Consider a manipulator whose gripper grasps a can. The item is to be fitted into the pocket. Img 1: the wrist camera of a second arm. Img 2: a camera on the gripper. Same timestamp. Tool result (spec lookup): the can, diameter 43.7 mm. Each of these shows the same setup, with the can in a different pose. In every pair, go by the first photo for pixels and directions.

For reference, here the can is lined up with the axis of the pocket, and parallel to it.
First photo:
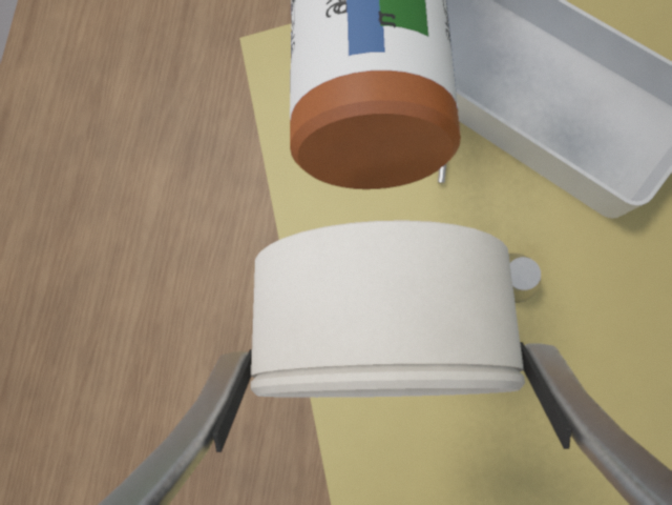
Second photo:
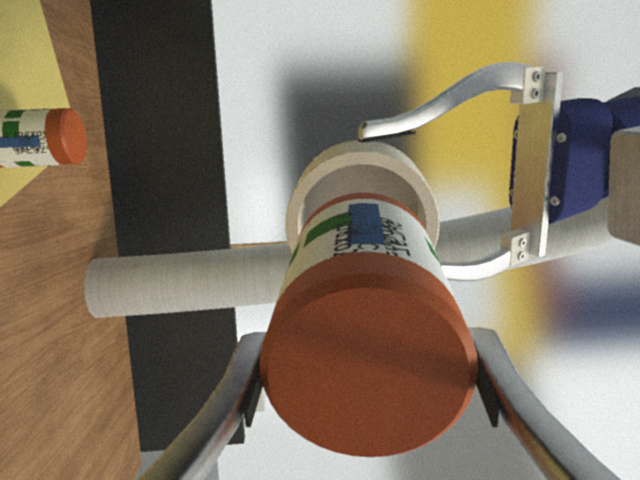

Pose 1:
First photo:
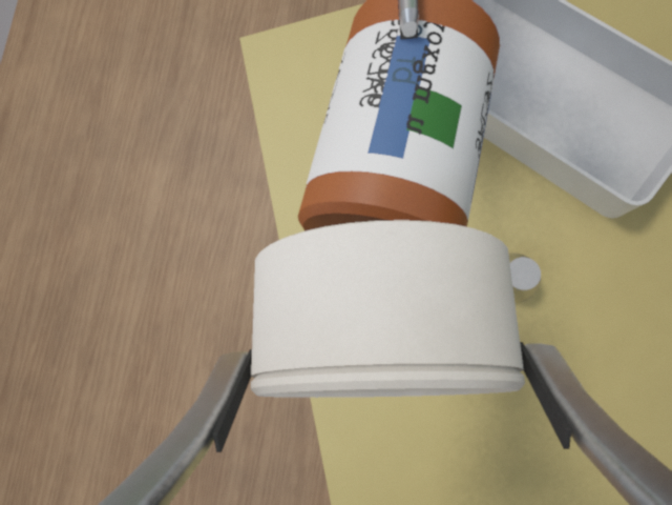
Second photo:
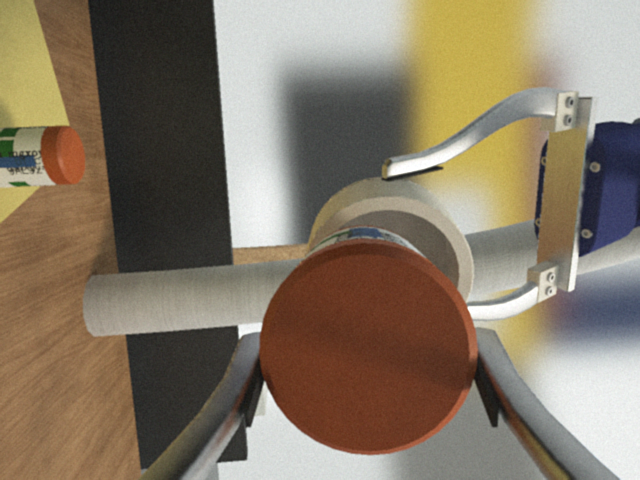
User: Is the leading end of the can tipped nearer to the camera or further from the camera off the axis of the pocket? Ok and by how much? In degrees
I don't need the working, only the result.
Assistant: 0 degrees
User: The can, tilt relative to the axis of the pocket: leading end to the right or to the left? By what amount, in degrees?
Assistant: Left, 15 degrees
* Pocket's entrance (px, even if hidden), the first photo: (379, 264)
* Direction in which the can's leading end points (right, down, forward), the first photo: [-0.24, 0.93, -0.27]

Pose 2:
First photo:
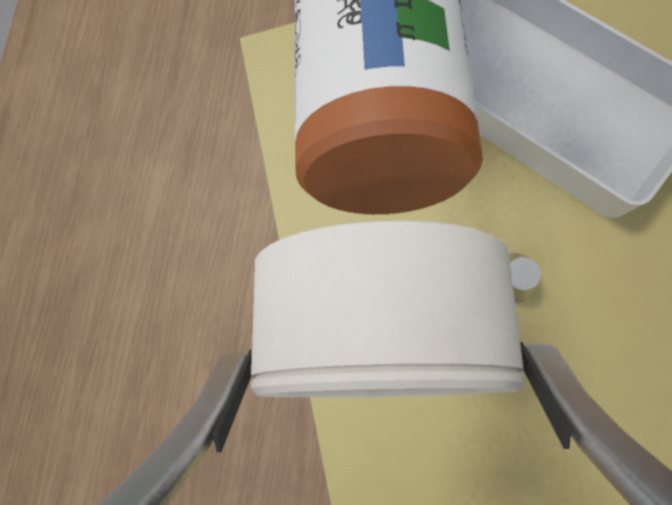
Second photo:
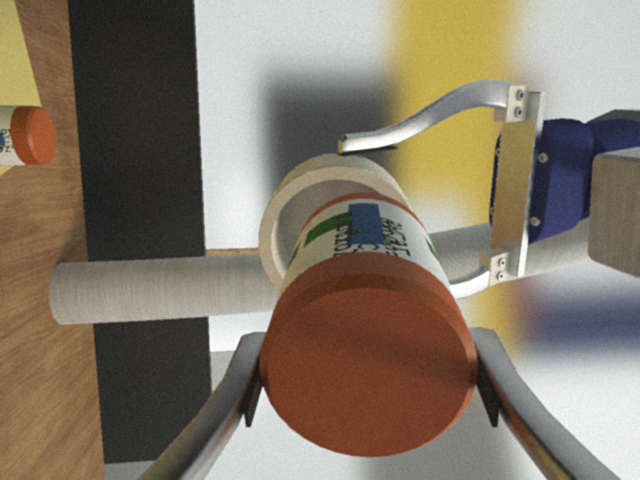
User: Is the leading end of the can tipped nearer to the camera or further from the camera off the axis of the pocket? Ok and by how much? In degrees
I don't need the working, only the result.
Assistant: Nearer, 2 degrees
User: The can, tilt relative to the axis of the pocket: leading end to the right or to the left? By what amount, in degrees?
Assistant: Right, 1 degree
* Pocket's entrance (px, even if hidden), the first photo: (379, 264)
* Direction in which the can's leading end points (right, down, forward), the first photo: [0.03, 0.94, -0.33]

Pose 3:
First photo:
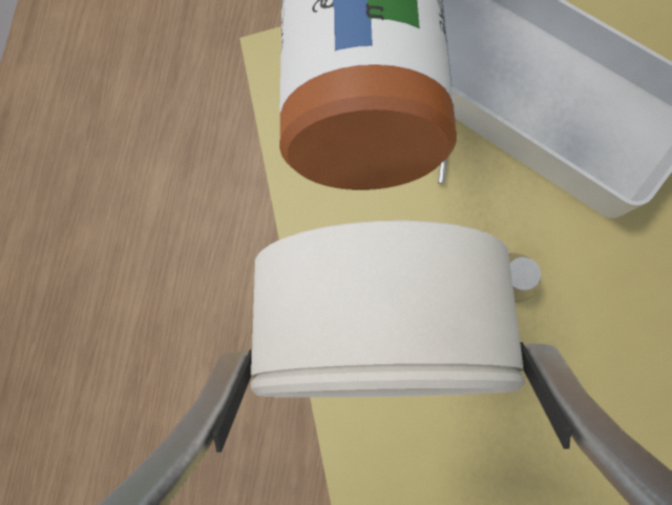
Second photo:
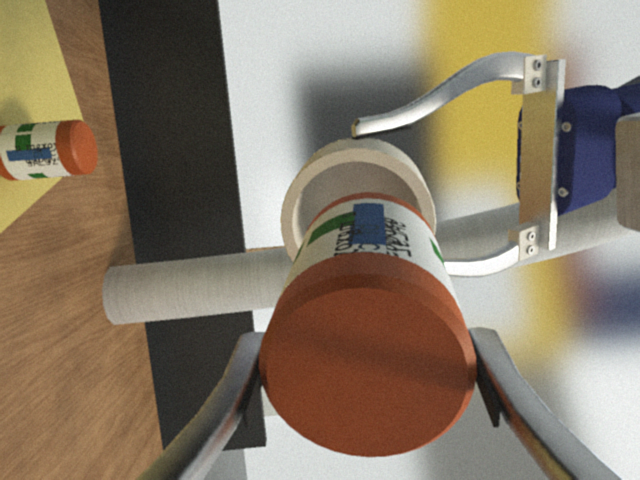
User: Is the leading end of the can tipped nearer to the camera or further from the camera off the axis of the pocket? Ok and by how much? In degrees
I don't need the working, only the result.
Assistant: 0 degrees
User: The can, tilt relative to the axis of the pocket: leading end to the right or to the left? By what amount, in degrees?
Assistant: 0 degrees
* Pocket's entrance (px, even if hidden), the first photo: (379, 264)
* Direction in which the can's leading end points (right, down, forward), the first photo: [0.02, 0.95, -0.31]
